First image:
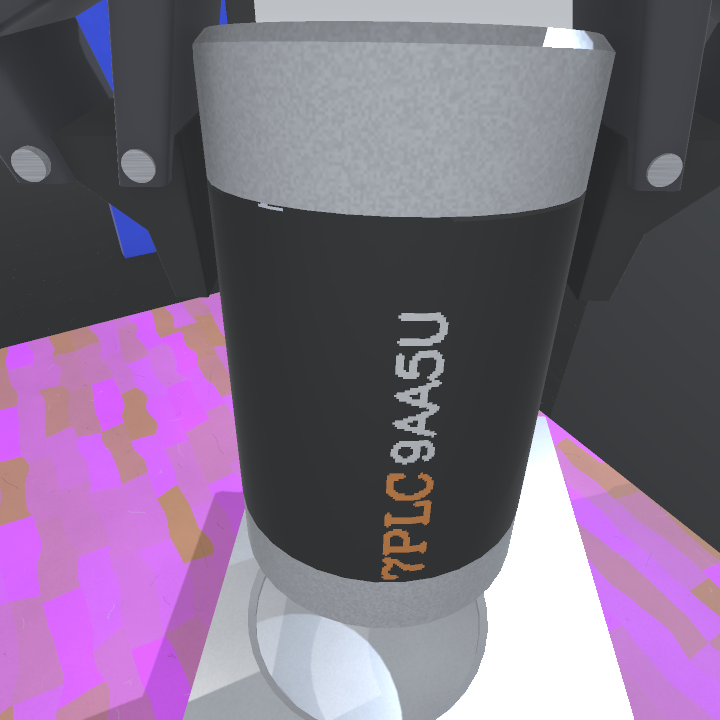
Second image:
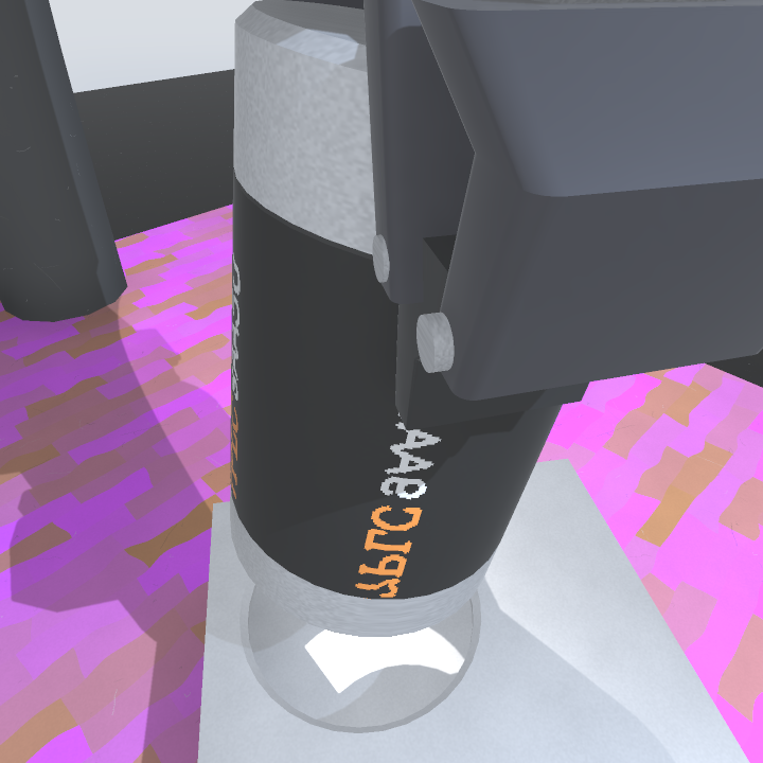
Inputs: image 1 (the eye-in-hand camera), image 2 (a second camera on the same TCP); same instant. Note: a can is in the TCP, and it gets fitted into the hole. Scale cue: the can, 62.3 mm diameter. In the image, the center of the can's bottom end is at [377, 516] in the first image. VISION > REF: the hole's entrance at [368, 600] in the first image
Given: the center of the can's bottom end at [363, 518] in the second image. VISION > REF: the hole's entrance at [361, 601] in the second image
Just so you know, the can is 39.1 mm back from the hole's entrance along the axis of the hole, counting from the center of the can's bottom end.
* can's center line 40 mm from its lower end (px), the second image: [391, 388]

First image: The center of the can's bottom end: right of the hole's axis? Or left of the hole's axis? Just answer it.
right
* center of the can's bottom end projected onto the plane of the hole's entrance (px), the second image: [363, 604]

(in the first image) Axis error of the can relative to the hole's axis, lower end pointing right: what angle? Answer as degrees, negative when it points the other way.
1
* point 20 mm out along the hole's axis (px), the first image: [370, 561]
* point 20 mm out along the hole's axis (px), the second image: [361, 560]
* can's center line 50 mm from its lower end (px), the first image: [386, 332]
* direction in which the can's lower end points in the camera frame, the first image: [-0.02, 0.88, 0.48]
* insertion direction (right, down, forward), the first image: [-0.02, 0.79, 0.61]

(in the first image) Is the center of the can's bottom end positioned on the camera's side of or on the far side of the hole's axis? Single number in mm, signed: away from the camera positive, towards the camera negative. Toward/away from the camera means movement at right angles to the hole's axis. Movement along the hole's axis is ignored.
0.3
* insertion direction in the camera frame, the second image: [-0.02, 0.78, 0.63]
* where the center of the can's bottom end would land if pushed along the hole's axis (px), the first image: [372, 599]

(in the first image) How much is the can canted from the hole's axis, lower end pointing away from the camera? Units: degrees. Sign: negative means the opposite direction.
-9

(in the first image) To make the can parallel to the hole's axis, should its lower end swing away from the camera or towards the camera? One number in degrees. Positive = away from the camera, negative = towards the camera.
9

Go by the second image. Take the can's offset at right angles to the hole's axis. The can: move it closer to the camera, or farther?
Farther

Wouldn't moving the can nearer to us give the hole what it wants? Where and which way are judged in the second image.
No
